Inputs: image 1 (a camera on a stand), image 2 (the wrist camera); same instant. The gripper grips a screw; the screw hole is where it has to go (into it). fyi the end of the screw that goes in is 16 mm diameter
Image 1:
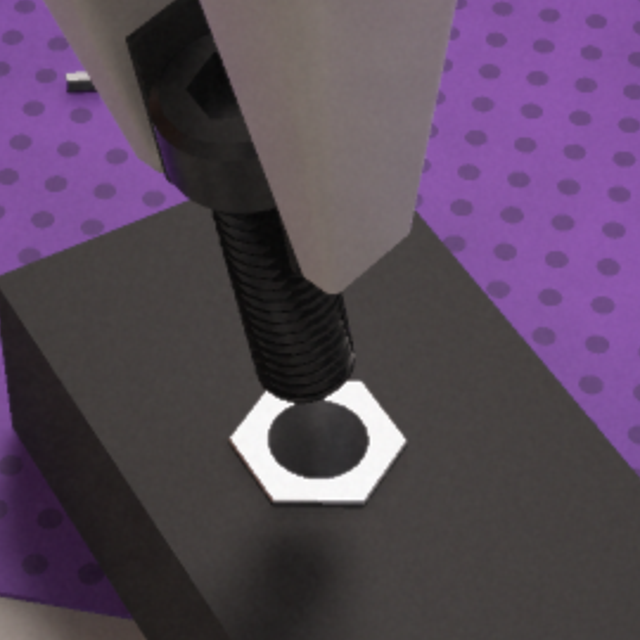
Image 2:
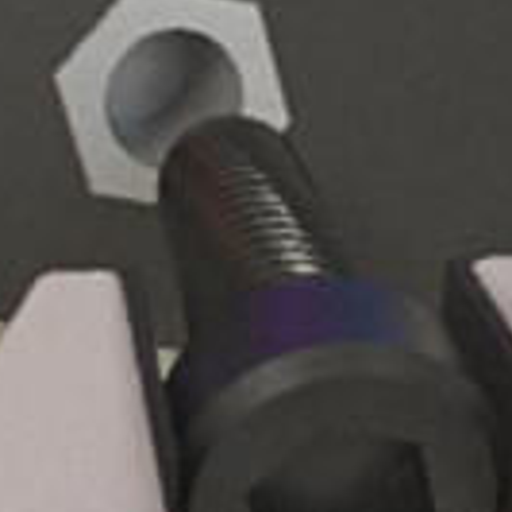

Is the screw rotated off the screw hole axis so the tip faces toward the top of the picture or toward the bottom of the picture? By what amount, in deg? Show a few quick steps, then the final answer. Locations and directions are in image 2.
Tip at x=228, y=184
50 mm back along its center line: x=313, y=425
If it were straight, that would be at x=373, y=333
The difference has a component of 93.6 px toward the bottom of the picture
At about 12.53 px/mm, that's 93.6 / 12.53 = 7.5 mm
Its back end leans asin(7.5 / 50) = 9° that way, so its tip points toward the top of the picture
=> 9 deg up
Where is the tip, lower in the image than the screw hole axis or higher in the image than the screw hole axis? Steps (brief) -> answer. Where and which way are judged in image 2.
Tip at x=228, y=184, screw hole at x=174, y=100
Gap along the axis ≈ 23.7 mm
Pushed straight in, it lands at x=185, y=140
Its miss has a component of 39.4 px toward the bottom of the picture
Scale that way ≈ 8.5 px/mm
Offset = 39.4 / 8.5 = 4.6 mm
=> lower
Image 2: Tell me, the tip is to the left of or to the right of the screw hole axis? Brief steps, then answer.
Tip at x=228, y=184, screw hole at x=174, y=100
Gap along the axis ≈ 23.7 mm
Pushed straight in, it lands at x=185, y=140
Its miss has a component of 12.3 px to the right
Scale that way ≈ 8.3 px/mm
Offset = 12.3 / 8.3 = 1.5 mm
=> right
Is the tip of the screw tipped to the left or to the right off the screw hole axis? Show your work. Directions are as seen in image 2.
Tip at x=228, y=184
50 mm back along its center line: x=313, y=425
If it were straight, that would be at x=373, y=333
The difference has a component of 50.9 px to the left
At about 12.85 px/mm, that's 50.9 / 12.85 = 4.0 mm
Its back end leans asin(4.0 / 50) = 5° that way, so its tip points to the right
=> right
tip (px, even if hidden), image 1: x=305, y=365
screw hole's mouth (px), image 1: x=318, y=439
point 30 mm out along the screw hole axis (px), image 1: x=322, y=317
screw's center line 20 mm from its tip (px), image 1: x=286, y=282
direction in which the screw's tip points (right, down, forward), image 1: [0.17, 0.59, 0.79]
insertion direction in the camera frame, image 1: [0.00, 0.63, 0.78]
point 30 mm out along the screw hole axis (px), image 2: x=229, y=152
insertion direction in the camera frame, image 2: [-0.12, -0.36, 0.93]
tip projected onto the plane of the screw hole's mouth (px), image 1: x=302, y=459
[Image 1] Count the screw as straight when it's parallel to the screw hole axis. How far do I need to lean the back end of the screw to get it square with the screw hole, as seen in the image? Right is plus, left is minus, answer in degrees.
9°
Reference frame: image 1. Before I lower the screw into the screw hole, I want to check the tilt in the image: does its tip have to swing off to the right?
No
